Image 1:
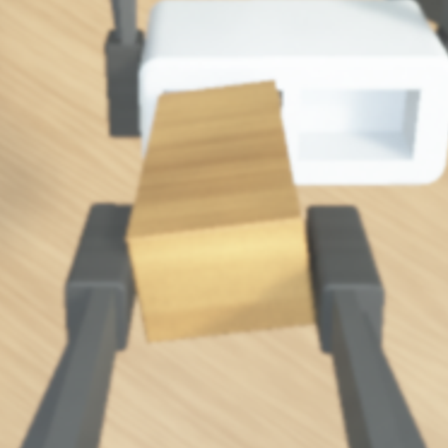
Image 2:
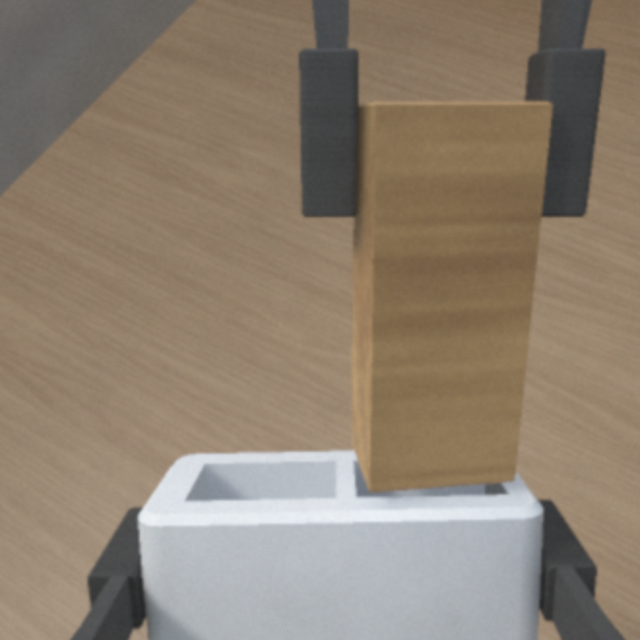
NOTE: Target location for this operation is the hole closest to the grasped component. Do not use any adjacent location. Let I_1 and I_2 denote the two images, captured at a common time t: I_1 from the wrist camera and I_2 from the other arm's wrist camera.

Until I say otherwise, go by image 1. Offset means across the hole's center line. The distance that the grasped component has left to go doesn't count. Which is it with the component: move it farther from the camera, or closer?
Move it farther from the camera, 3 mm.

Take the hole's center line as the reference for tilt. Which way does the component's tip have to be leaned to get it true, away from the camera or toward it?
Toward

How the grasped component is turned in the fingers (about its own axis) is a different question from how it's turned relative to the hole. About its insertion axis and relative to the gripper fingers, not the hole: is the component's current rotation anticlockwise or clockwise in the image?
anticlockwise

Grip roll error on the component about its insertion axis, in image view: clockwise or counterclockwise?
counterclockwise

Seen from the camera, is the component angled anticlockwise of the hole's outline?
Yes

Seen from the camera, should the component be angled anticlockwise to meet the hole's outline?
No

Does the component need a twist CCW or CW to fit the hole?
It needs an 8° twist CW.
